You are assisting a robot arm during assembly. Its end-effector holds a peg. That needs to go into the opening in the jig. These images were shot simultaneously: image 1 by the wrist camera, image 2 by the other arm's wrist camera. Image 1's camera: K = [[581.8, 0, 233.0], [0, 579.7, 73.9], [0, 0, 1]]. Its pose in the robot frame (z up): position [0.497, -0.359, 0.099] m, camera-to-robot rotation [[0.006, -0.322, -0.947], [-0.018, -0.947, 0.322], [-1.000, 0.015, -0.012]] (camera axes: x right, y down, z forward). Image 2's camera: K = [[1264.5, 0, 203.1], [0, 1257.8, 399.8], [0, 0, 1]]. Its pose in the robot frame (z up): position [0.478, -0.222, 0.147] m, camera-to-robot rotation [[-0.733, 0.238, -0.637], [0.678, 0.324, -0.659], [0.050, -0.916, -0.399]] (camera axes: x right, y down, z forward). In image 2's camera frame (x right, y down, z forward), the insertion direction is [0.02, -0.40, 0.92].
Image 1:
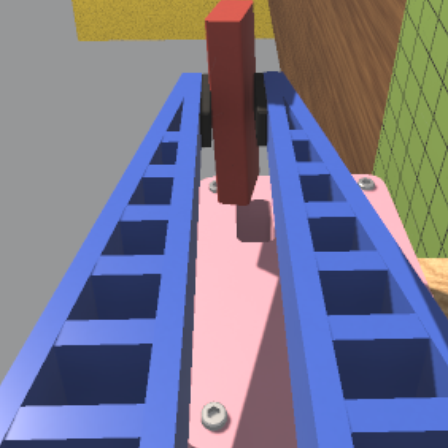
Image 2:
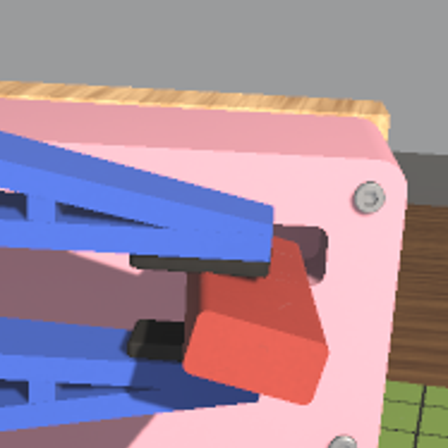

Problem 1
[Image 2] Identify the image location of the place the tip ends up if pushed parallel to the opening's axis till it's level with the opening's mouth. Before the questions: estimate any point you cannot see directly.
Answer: (242,227)
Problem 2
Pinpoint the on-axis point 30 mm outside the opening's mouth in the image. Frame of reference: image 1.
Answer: (255,117)
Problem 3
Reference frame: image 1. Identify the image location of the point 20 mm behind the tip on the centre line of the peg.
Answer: (235,111)
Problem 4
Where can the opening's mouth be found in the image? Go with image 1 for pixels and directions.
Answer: (254,219)
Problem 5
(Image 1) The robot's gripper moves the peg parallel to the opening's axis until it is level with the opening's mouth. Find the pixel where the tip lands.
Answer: (239,232)
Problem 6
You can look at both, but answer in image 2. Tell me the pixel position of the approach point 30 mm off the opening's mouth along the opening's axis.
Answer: (278,322)
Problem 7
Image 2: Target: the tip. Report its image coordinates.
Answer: (243,254)
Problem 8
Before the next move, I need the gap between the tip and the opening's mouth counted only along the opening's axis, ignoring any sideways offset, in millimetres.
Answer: 13.9
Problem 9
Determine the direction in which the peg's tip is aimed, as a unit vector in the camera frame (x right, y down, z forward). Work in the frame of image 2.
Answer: [0.00, -0.36, 0.93]
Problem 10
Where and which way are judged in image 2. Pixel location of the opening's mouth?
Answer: (271,254)
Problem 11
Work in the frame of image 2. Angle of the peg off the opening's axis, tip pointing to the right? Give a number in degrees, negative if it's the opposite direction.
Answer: -1.4
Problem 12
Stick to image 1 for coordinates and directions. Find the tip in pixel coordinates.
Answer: (239,186)
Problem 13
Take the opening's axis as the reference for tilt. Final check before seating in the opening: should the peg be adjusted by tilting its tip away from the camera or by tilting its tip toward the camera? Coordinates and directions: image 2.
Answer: It should be adjusted by tilting its tip 2.1° toward the camera.
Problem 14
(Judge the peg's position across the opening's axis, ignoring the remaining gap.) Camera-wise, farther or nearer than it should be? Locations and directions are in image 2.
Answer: Nearer
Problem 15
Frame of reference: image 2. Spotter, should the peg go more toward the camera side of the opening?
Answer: No
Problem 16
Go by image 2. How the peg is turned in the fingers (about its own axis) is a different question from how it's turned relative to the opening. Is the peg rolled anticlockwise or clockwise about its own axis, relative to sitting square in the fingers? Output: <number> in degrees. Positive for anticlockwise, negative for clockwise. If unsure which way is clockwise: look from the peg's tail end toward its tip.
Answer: -13.9
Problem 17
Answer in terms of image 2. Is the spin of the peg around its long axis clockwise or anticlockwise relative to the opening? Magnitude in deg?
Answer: 13.9° clockwise
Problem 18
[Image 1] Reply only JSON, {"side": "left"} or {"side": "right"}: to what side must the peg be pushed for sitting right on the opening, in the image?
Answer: {"side": "right"}
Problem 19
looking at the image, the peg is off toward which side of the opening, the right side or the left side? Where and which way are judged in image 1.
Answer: the left side
